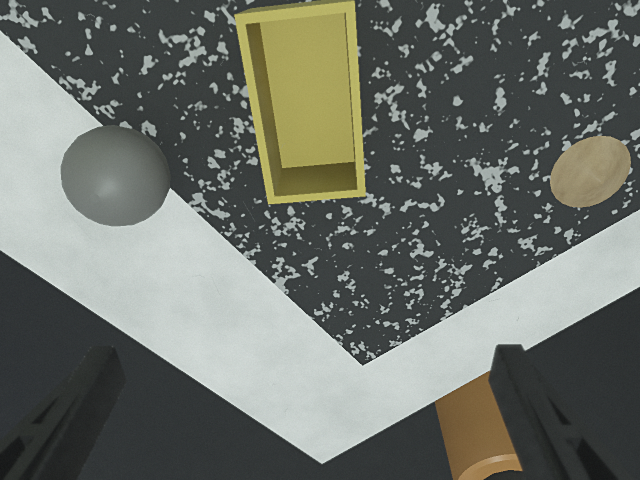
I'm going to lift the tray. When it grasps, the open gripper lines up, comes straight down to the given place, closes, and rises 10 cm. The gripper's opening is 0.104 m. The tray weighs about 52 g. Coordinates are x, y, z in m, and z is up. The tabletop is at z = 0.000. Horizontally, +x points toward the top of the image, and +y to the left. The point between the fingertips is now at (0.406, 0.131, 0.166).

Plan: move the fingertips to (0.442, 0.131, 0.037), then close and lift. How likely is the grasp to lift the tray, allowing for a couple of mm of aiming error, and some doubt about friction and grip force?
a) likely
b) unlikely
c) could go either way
a

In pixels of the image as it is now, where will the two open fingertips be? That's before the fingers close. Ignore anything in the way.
(211, 118) and (424, 112)
